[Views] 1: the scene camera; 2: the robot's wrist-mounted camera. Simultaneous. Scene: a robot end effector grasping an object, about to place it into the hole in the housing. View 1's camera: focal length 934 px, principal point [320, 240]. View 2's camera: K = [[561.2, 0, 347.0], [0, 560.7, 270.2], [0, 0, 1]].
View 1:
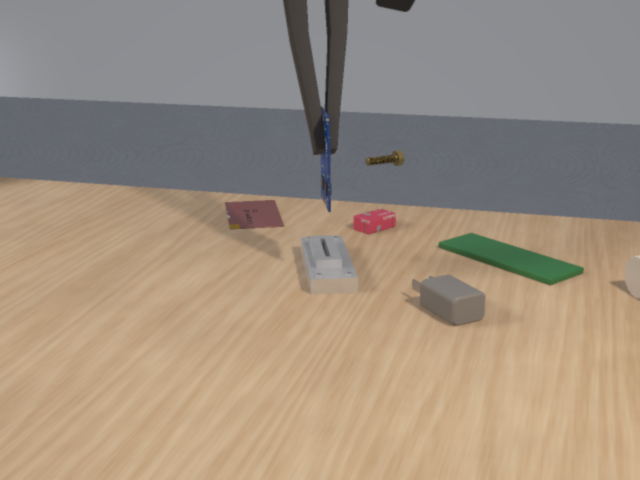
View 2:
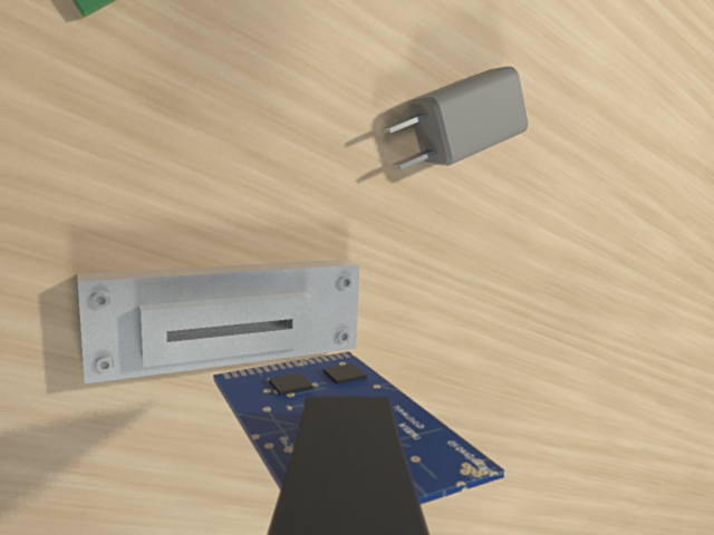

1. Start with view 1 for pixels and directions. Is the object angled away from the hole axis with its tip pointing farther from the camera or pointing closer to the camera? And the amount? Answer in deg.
1° farther
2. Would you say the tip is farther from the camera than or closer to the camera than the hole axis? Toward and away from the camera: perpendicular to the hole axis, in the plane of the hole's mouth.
Closer
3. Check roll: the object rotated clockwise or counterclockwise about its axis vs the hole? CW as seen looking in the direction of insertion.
Counterclockwise
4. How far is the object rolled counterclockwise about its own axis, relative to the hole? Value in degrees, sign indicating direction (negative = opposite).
2
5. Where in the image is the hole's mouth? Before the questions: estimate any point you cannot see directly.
[325, 247]
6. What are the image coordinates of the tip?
[325, 204]
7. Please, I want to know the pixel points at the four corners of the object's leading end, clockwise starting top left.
[321, 196], [323, 196], [330, 212], [328, 212]
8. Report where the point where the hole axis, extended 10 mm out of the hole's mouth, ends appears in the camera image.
[324, 233]
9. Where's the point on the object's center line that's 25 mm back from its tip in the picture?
[325, 167]
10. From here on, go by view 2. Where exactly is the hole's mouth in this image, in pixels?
[232, 330]
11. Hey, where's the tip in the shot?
[284, 364]
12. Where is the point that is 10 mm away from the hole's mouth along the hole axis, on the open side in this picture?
[241, 340]
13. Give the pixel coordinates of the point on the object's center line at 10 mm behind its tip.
[298, 379]
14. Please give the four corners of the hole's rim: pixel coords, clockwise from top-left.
[166, 331], [293, 318], [292, 328], [166, 342]
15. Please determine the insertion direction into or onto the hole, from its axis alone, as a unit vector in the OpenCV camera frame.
[-0.42, -0.21, 0.88]
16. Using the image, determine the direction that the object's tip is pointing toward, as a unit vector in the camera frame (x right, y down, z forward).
[-0.44, -0.21, 0.87]
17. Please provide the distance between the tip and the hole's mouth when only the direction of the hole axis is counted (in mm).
32
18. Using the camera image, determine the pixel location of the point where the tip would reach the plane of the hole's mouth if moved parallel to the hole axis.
[250, 327]
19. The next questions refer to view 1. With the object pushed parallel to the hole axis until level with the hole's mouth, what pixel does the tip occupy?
[326, 249]
